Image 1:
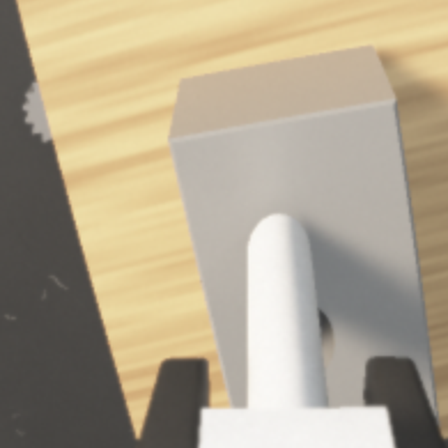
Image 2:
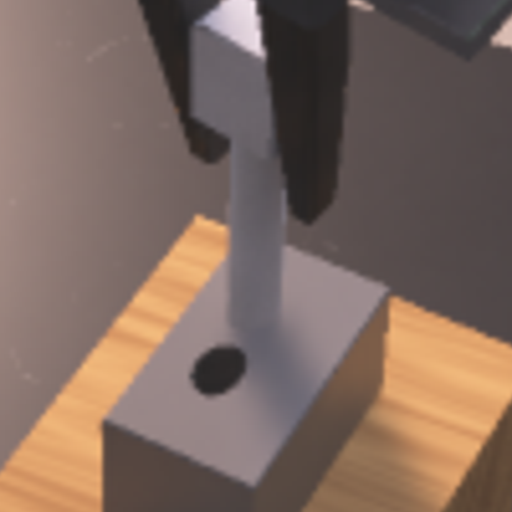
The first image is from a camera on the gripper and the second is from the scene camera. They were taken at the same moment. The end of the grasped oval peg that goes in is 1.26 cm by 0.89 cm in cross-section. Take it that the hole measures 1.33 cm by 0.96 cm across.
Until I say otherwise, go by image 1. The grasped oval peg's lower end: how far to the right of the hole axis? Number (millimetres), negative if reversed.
-2.5
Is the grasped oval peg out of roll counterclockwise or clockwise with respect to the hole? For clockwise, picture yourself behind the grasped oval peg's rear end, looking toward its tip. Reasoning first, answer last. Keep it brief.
Across its tip, its midline runs from [248, 254] to [310, 254]
Matched to the hole, that would run from [248, 260] to [309, 249]
So it's rolled about 11° clockwise
Answer: clockwise
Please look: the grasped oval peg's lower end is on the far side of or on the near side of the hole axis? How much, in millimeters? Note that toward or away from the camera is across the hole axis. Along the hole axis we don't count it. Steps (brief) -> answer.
Image 1: tip at [279, 254], hole at [302, 340]
Image 2: tip at [253, 309], hole at [218, 370]
Let g be the gap along the axis, d the offset away from image 1's camera, and s the offset to the right in image 1
s ≈ -2.5 mm
In image 1 it looks -12.4 mm out along the axis: 0.49 g + 0.87 d + 0.01 s = -12.4
In image 2 it looks 11.6 mm out along the axis: 0.64 g - 0.64 d - 0.42 s = 11.6
Solving: g = 1.4 mm, d = -15.0 mm
Answer: near side, 15.0 mm
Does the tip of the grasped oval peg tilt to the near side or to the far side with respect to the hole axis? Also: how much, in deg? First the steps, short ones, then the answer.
Tip at [279, 254]
30 mm back along its center line: [285, 363]
If it were straight, that would be at [285, 362]
The difference has a component of 1.0 px to the far side
At about 7.27 px/mm, that's 1.0 / 7.27 = 0.1 mm
Its rear end leans asin(0.1 / 30) = 0° that way
Answer: 0 degrees
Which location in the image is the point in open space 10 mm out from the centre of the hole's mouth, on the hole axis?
[305, 375]
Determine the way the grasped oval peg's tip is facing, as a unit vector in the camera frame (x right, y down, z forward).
[0.00, -0.45, 0.89]
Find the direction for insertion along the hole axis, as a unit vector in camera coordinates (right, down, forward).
[0.00, -0.44, 0.90]
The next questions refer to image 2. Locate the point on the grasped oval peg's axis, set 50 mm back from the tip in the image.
[261, 123]
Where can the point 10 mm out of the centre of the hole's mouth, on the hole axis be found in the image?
[219, 335]
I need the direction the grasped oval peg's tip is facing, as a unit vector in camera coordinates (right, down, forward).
[-0.01, 0.71, 0.70]
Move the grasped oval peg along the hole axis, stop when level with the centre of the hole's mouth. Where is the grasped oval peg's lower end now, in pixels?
[253, 314]
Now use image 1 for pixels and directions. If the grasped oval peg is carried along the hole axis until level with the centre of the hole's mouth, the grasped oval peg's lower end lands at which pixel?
[279, 250]
